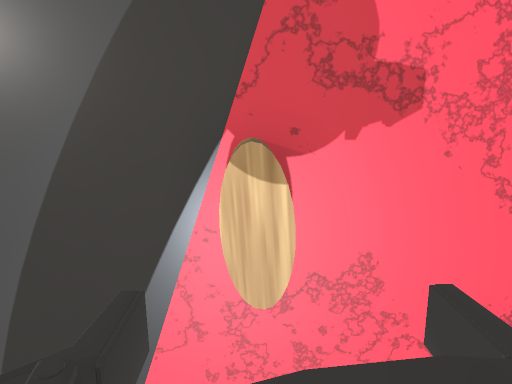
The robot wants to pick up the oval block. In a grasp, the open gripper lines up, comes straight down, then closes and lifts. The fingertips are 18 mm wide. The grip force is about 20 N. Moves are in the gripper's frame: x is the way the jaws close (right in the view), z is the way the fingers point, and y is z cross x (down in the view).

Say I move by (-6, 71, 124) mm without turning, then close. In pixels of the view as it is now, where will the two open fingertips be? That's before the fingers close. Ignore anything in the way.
(198, 313) and (315, 311)

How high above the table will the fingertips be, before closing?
14 mm

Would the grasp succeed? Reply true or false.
false
